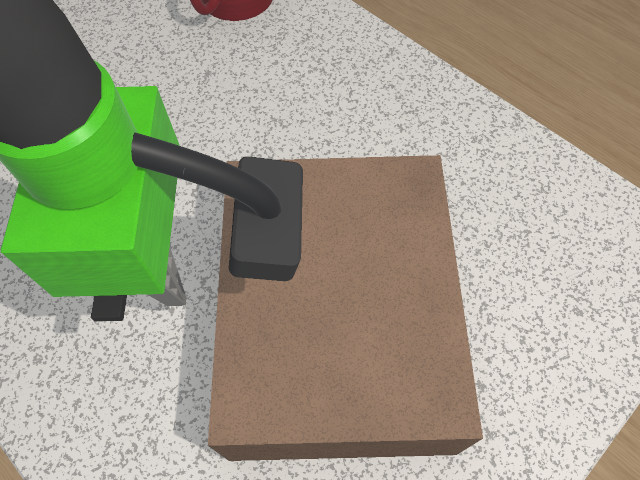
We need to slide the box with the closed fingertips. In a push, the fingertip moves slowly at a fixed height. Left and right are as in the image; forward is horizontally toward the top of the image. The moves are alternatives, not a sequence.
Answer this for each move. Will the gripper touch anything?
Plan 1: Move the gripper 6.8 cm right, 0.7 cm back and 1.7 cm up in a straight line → Yes.
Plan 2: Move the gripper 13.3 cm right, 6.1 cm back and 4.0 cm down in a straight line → Yes.
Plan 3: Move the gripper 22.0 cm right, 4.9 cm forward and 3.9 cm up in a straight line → Yes.
